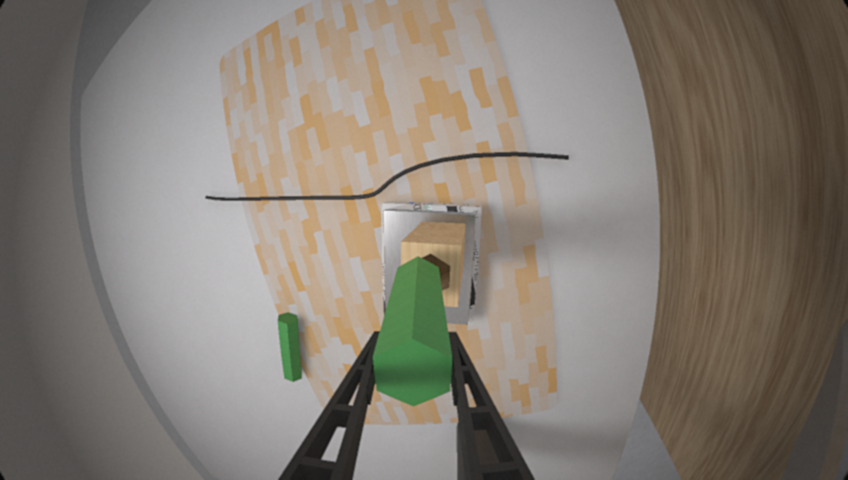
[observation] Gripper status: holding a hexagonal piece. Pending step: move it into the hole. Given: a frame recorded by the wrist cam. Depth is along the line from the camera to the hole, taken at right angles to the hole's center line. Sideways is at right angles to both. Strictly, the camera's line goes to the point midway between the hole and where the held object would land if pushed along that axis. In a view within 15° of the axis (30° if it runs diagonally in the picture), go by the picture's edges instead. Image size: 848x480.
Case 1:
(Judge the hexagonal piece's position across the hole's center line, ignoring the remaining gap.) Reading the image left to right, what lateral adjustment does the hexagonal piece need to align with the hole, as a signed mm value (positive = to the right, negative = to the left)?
+6 mm

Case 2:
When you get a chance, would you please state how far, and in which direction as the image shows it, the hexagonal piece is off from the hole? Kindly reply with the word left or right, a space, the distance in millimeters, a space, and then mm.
left 6 mm

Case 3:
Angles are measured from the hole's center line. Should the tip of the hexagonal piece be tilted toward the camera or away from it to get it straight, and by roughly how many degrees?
Toward the camera, 5°

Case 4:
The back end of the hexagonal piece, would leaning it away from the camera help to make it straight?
Yes

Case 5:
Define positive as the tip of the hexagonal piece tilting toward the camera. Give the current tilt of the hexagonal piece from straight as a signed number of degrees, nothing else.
-5

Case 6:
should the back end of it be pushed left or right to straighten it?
left

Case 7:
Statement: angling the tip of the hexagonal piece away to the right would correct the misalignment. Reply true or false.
true
